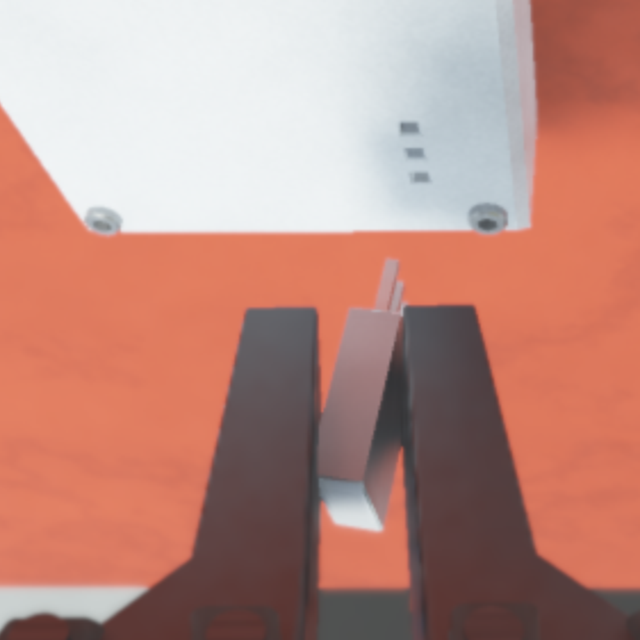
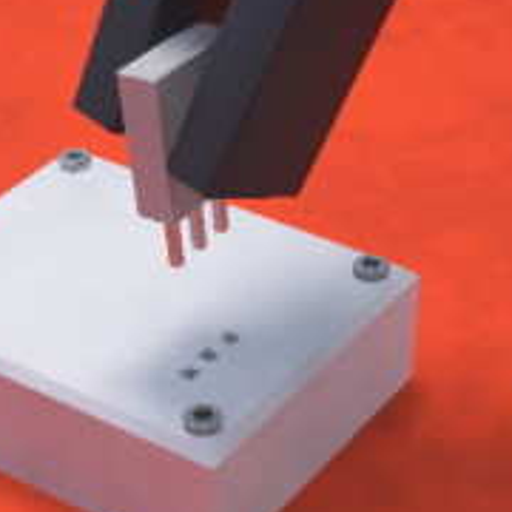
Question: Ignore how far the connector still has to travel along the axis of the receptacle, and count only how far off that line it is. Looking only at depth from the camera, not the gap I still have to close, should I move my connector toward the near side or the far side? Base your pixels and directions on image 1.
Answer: Toward the near side.
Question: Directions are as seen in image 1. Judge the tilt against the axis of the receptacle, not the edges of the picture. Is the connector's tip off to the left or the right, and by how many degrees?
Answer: The right, 5°
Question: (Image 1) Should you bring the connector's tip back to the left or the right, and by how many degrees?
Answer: The left, 5°
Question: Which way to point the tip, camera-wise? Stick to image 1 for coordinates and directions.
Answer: Away from the camera.
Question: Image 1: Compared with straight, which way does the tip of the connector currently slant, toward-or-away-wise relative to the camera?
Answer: Toward the camera
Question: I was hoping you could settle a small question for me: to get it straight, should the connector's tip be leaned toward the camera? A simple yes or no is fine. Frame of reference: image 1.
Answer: No
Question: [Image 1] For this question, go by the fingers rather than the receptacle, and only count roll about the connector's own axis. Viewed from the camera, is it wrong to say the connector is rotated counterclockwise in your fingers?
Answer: No
